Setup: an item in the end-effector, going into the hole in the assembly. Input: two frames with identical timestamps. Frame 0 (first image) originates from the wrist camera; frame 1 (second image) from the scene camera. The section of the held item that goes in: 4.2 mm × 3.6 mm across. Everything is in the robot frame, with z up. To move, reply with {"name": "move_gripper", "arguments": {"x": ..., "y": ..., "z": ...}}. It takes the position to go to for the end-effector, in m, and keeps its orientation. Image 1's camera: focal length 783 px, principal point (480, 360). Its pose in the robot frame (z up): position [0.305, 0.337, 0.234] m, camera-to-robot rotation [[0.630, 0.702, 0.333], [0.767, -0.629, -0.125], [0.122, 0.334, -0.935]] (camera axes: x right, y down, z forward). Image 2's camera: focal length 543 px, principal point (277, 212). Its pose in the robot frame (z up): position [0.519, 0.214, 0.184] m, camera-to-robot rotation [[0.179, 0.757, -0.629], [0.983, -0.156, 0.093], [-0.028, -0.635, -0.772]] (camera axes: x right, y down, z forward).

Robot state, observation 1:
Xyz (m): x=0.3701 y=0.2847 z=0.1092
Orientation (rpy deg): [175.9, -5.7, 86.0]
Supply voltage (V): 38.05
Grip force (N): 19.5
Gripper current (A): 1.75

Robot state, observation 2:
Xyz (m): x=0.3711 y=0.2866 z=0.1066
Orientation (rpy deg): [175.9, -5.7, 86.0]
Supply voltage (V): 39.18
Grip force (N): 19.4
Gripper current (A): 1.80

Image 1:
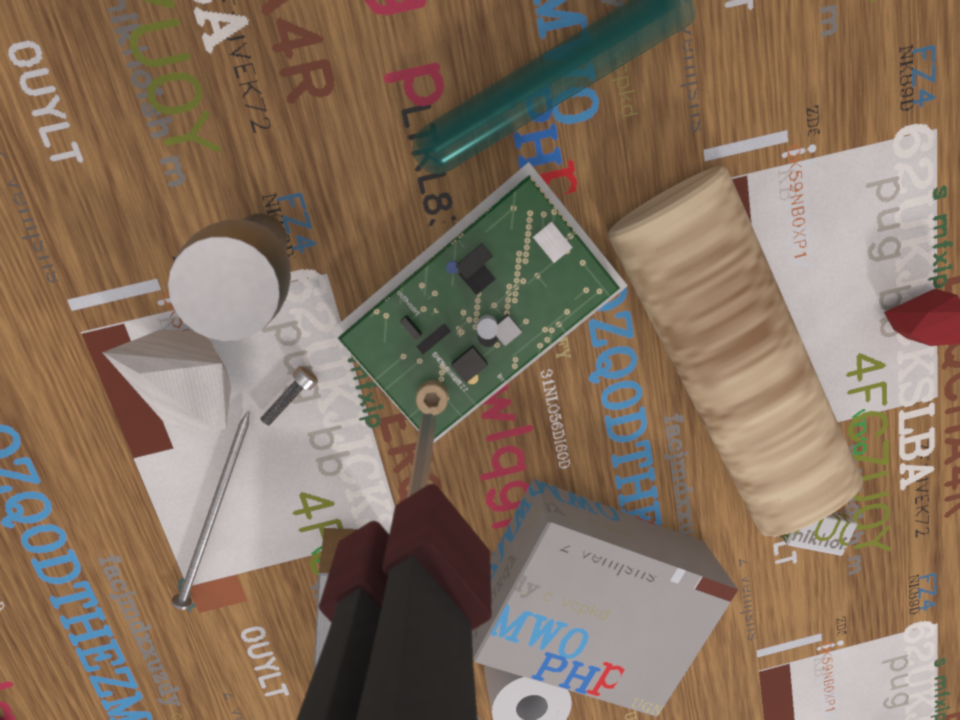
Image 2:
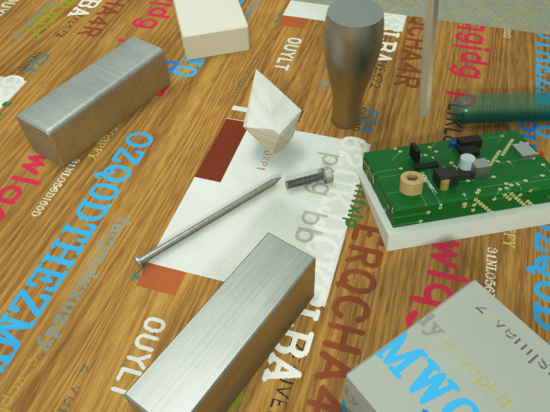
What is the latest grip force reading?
19.4 N
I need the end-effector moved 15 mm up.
{"name": "move_gripper", "arguments": {"x": 0.3711, "y": 0.2866, "z": 0.1216}}
